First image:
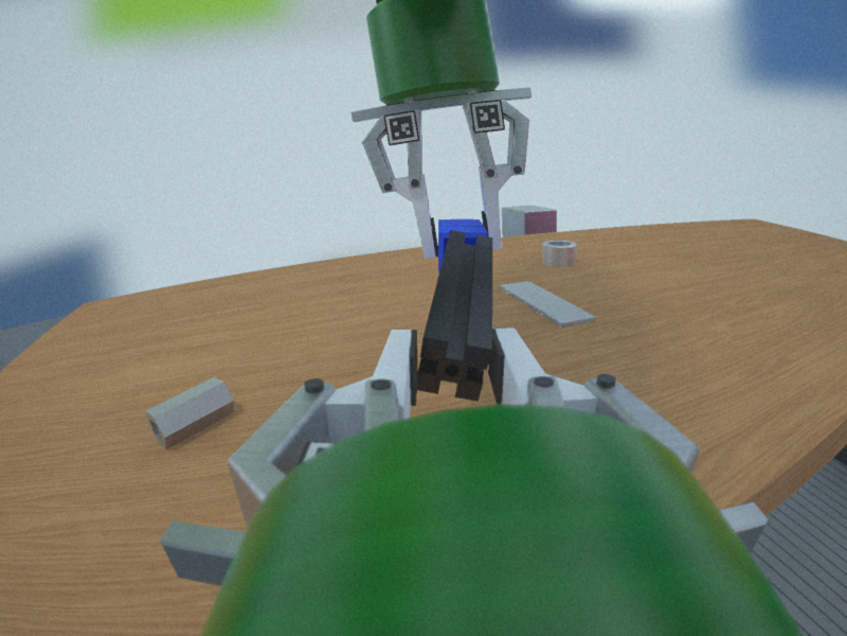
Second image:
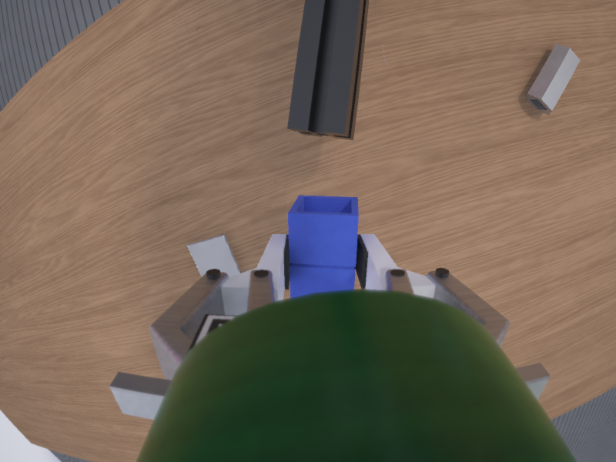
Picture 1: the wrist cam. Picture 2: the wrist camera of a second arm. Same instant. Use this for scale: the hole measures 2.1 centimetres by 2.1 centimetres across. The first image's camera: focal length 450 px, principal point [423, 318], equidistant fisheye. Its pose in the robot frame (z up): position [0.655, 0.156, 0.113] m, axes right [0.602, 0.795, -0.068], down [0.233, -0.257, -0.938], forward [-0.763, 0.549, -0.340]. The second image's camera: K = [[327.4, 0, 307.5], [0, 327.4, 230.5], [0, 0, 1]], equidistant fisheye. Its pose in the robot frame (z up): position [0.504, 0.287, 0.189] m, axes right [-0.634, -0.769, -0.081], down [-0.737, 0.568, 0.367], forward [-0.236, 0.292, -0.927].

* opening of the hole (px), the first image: [462, 256]
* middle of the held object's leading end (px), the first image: [467, 253]
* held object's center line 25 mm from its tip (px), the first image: [464, 275]
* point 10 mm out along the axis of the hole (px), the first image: [463, 261]
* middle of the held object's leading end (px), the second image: [322, 134]
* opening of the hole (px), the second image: [325, 204]
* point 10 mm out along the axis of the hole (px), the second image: [326, 180]
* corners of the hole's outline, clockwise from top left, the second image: [304, 196], [351, 198], [351, 213], [296, 211]
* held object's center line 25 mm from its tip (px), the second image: [330, 69]
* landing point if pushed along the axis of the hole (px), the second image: [321, 210]
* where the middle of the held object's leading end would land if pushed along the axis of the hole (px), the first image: [464, 241]
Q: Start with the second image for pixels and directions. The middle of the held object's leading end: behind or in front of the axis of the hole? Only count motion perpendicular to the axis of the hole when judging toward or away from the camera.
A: in front
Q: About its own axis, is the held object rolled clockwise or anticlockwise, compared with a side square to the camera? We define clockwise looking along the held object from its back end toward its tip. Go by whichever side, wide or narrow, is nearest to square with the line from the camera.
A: clockwise
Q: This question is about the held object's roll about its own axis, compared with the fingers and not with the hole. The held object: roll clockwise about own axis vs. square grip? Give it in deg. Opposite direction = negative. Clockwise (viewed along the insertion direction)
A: 9
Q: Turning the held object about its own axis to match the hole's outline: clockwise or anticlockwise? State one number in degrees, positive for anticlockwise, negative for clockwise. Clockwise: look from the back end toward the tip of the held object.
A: 9
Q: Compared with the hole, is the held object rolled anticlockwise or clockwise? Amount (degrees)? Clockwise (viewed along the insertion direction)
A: clockwise, 9°
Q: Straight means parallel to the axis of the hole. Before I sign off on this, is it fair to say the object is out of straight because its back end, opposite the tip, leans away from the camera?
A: Yes
